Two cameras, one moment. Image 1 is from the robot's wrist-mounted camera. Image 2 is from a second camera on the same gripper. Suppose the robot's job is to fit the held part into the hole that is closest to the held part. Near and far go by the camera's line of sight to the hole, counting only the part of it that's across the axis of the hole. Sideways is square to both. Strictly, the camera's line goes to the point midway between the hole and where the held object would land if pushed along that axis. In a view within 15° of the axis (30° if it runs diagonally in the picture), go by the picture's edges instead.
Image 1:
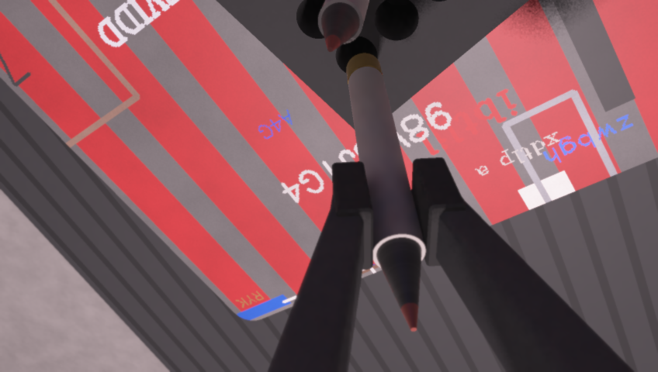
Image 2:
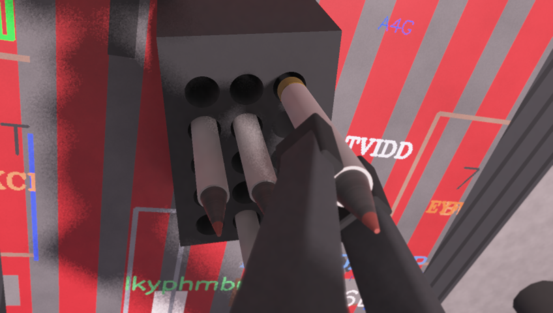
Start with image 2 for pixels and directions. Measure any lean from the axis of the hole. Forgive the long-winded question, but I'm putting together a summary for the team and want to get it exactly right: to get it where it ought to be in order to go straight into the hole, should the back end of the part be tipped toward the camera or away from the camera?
Away
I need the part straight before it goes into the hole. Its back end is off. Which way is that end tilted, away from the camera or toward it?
Toward the camera.
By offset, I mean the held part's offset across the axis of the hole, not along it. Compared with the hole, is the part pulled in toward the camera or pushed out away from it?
Pulled in
